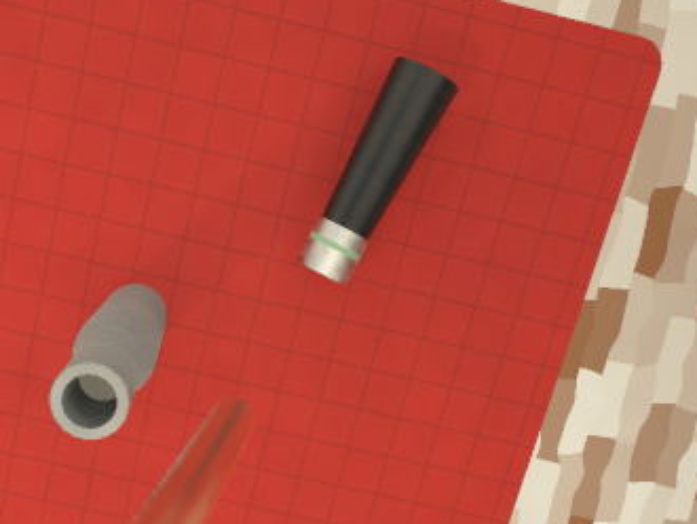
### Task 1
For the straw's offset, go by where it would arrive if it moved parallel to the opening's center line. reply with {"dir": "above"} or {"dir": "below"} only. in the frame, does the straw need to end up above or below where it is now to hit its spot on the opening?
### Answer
{"dir": "below"}
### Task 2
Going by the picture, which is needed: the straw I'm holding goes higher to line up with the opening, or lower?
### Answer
lower
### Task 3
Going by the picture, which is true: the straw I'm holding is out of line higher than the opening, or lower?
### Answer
higher
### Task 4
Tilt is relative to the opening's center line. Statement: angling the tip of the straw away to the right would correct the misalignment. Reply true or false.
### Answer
false
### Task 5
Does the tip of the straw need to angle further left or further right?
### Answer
Further left
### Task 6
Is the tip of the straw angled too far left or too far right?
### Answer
Too far right
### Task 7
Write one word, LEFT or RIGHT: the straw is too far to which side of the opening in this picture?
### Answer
RIGHT
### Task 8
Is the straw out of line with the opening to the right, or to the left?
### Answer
right
